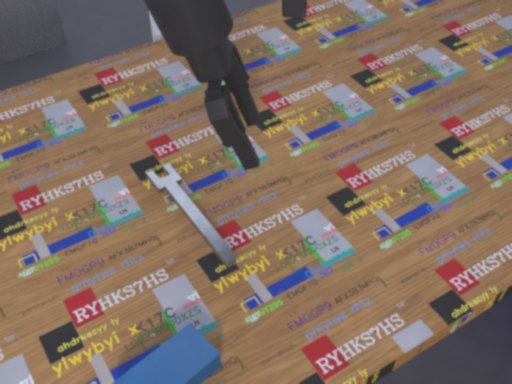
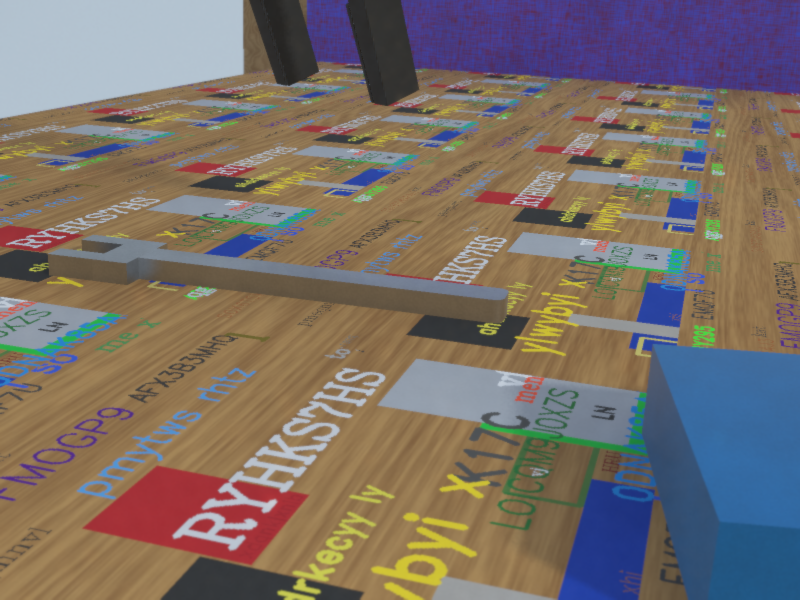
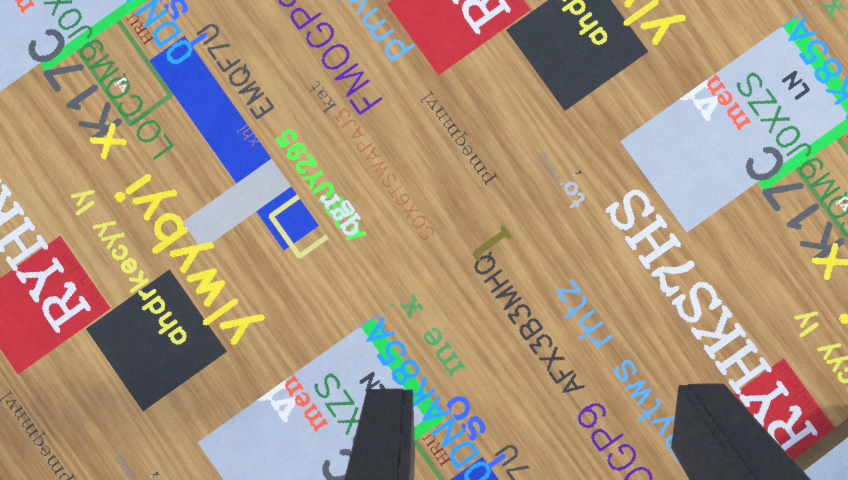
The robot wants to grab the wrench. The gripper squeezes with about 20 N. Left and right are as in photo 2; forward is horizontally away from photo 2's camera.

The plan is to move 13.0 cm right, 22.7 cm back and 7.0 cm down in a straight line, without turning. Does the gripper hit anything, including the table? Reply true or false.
true
